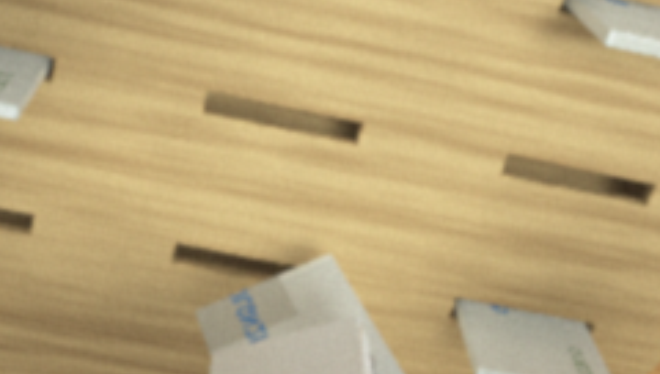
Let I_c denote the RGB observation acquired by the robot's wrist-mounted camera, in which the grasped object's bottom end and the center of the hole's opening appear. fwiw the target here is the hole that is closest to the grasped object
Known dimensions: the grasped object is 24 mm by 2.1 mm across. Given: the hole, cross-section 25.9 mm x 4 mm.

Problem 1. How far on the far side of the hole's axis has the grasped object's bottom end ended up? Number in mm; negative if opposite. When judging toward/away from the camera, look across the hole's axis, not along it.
-3.3

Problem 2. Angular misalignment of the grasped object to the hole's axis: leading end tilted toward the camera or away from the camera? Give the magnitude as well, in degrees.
toward, 3 degrees

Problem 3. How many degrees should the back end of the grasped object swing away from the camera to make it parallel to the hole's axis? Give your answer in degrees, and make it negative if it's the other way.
-3

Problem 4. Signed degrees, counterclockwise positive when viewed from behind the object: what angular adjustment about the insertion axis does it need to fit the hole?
-30

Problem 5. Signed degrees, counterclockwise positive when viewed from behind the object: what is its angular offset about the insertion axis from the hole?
+30

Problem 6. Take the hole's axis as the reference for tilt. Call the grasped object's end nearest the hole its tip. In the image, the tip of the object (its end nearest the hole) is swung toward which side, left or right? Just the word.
left

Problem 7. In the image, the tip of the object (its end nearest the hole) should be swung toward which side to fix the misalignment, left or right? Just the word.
right

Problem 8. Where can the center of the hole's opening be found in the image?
[246, 267]

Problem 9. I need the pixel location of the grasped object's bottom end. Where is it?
[264, 286]

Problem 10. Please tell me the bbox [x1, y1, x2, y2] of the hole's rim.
[172, 243, 321, 291]

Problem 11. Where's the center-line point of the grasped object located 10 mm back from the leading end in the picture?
[282, 322]

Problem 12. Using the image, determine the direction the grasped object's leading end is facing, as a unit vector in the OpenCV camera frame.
[-0.28, -0.48, 0.83]

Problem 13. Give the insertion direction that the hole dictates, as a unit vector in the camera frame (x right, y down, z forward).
[0.01, -0.44, 0.90]

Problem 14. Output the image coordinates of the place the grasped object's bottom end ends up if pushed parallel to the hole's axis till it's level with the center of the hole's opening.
[265, 252]

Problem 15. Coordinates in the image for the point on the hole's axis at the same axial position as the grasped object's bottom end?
[244, 302]
